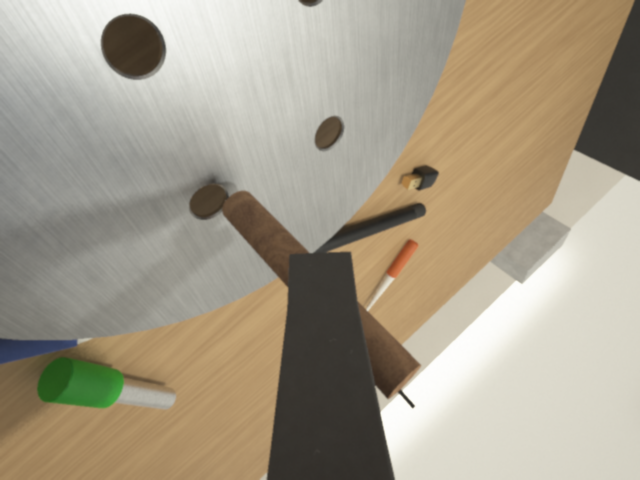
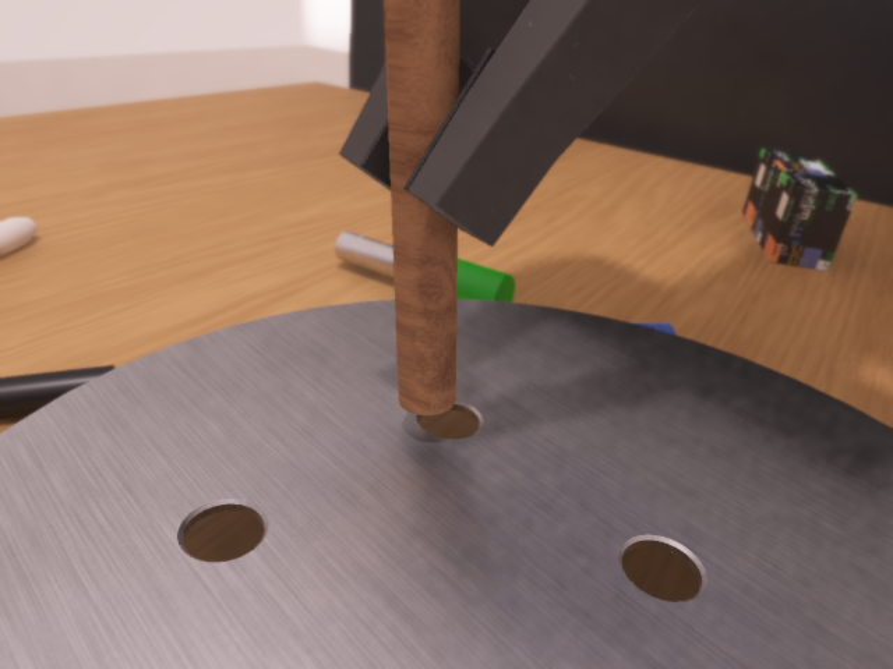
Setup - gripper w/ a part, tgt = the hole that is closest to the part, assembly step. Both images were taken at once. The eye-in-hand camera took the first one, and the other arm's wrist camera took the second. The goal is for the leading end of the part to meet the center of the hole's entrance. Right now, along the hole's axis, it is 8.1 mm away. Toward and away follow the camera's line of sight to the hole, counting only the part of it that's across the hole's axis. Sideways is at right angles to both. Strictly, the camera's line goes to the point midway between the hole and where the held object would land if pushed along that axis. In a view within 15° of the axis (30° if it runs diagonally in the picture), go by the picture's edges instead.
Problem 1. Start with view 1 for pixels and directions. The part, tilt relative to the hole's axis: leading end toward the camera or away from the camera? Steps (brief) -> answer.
If it were straight, the part would be seen about 45° from end-on
It's seen about 50° from end-on
Its rear end leans 50 - 45 = 5° away from the camera, so its leading end points toward the camera
Answer: Toward
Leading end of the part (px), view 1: (237,205)
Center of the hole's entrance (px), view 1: (209,202)
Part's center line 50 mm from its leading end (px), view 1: (327,300)
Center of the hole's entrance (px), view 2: (449,418)
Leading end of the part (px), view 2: (427,399)
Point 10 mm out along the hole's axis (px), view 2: (453,382)
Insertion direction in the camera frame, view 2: [-0.08, 0.87, 0.49]
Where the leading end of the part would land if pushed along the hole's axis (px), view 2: (424,428)
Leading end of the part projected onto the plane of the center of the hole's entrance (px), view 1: (227,193)

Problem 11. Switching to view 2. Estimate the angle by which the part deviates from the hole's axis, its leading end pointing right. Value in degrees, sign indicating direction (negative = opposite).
5

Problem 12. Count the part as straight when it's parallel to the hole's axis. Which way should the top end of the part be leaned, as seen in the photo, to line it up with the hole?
Right
